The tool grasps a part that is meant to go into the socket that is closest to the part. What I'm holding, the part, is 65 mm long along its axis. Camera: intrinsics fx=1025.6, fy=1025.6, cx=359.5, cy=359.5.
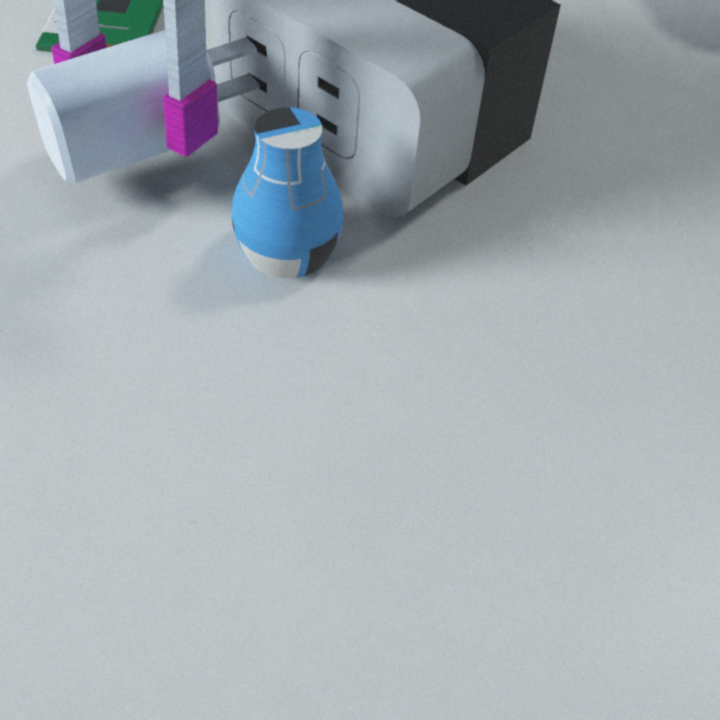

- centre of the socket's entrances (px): [257, 64]
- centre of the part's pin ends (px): [253, 62]
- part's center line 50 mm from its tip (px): [96, 115]
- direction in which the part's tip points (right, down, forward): [0.86, -0.39, 0.33]
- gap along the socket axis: 1.3 mm
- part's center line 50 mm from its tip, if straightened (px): [122, 133]
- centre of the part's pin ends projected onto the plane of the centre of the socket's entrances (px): [257, 60]
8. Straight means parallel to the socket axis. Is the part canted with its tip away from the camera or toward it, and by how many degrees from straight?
Tip toward the camera, 15°
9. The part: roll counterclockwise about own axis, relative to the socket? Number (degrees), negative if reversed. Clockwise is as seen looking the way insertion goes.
0
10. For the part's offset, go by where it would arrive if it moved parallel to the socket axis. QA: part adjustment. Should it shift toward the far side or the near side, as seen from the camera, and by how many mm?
Far side, 1.0 mm
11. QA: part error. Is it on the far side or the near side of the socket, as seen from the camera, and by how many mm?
Near side, 1.0 mm
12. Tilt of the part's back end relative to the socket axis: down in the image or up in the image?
up
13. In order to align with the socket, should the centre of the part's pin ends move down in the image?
yes
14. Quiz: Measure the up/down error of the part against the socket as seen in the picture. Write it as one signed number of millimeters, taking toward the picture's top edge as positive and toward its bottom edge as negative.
+1.0 mm
